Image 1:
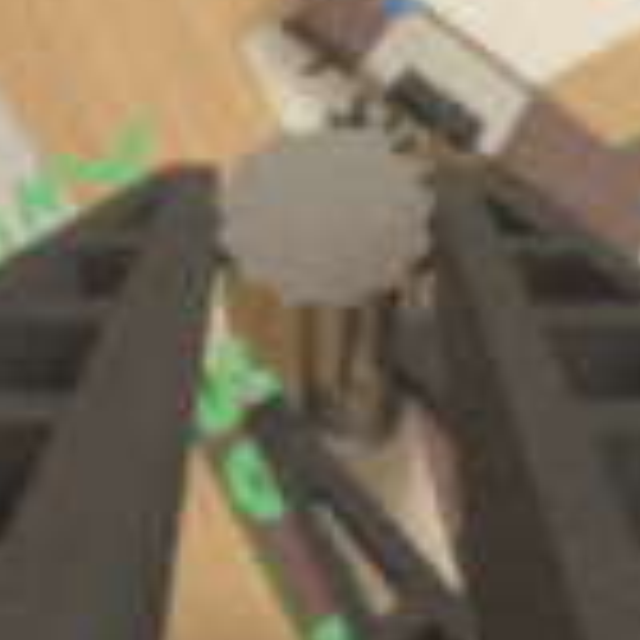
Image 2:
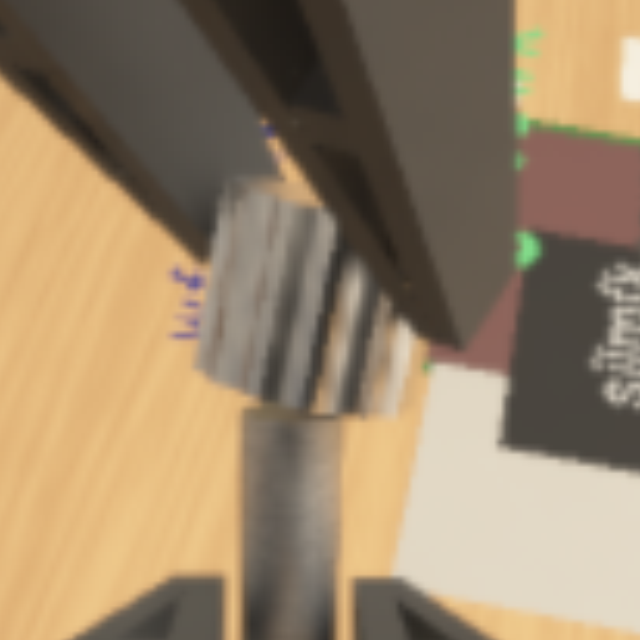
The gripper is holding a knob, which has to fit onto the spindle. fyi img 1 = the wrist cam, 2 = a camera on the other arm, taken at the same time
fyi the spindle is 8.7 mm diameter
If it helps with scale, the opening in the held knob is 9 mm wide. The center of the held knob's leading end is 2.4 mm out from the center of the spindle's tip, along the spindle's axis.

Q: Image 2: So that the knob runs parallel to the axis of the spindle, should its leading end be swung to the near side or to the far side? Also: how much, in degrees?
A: 1 degree to the near side
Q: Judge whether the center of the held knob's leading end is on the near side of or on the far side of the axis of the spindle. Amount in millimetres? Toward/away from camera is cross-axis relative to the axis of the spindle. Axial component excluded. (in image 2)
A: 1.4 mm to the near side
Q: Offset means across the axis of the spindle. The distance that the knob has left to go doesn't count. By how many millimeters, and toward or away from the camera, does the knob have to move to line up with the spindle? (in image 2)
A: 1.4 mm away from the camera.
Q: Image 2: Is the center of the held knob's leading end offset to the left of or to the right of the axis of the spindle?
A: Right
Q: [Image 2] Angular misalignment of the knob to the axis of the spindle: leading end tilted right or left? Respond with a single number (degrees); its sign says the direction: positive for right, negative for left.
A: -10
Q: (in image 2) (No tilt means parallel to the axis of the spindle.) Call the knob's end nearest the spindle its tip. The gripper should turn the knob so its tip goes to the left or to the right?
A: So the tip goes to the right.
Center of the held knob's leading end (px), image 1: (323, 302)
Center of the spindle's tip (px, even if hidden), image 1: (310, 308)
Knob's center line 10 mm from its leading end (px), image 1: (324, 242)
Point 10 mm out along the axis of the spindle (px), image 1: (293, 259)
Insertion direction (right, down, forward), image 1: [0.13, 0.45, 0.88]
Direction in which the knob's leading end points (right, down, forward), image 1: [-0.02, 0.54, 0.84]
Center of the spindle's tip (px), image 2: (292, 411)
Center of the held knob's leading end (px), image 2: (303, 385)
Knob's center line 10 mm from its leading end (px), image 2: (328, 261)
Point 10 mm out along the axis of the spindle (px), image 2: (294, 287)
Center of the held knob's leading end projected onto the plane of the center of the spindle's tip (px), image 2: (302, 415)
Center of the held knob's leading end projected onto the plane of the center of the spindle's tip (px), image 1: (327, 313)
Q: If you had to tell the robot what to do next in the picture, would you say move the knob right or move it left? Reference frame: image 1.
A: I'd say move it left.
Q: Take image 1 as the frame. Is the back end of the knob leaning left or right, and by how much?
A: Right, 10°
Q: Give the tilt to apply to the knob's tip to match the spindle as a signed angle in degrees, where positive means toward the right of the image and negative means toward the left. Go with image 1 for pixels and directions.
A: +10°
